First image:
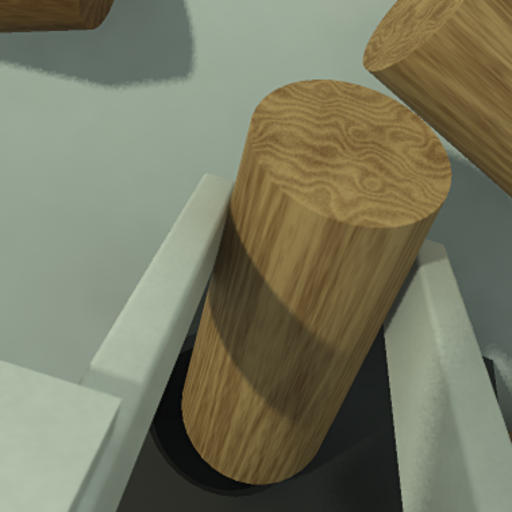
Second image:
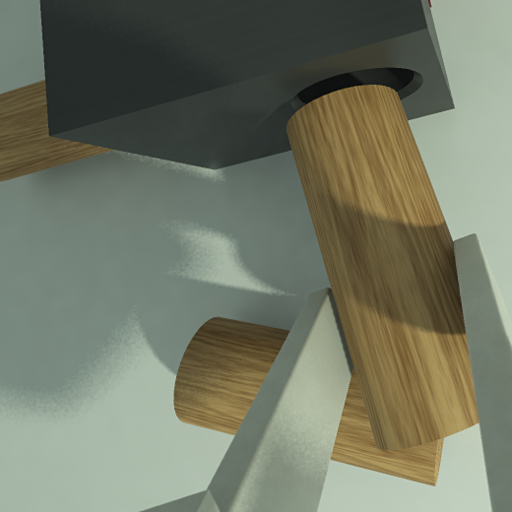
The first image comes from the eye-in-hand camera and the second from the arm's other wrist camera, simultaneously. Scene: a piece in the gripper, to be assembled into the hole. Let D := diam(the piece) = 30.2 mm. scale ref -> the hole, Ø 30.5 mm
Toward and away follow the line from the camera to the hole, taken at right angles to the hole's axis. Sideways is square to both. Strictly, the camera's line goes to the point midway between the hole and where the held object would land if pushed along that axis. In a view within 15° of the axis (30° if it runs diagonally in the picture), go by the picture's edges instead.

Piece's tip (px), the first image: [255, 403]
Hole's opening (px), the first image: [226, 406]
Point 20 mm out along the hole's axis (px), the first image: [260, 348]
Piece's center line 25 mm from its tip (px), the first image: [281, 333]
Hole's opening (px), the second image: [358, 94]
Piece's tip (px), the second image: [343, 115]
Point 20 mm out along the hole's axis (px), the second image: [373, 169]
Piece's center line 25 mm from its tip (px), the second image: [373, 205]
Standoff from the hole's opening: 5 mm
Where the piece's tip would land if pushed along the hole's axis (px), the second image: [340, 98]
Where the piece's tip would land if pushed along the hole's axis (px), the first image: [247, 415]

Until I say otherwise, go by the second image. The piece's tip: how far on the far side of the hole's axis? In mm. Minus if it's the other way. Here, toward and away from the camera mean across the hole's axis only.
1

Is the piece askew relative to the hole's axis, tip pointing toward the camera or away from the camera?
Away

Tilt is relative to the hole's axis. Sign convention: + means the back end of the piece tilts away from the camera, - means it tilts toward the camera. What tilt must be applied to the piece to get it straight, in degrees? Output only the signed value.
+7.4

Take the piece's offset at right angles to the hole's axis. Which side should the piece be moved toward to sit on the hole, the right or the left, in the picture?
right

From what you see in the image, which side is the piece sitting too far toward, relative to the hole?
The left

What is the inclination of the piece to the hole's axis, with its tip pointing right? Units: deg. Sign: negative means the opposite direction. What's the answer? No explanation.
-6.7

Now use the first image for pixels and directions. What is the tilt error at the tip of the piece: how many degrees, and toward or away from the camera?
7.7° away from the camera
